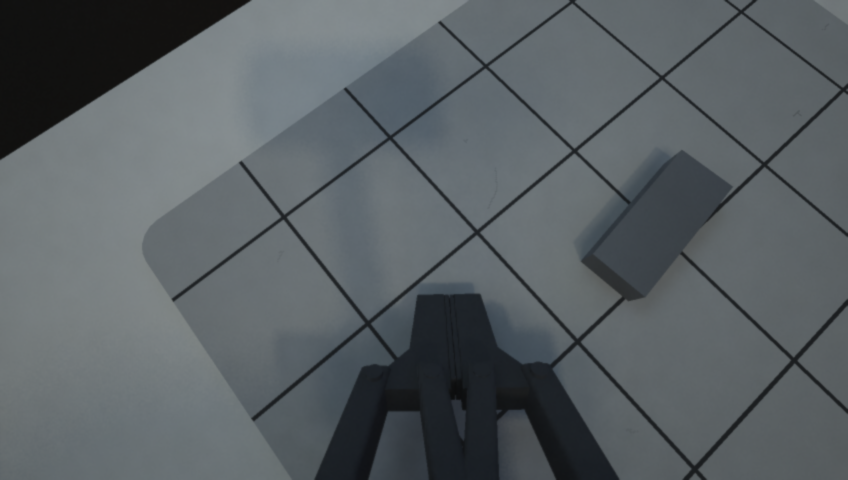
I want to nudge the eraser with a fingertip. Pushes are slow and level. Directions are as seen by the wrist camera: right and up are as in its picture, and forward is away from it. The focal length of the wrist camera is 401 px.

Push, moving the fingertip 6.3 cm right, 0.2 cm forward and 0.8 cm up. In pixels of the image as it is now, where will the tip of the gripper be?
(631, 280)

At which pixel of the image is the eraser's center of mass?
(655, 224)

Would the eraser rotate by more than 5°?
Yes
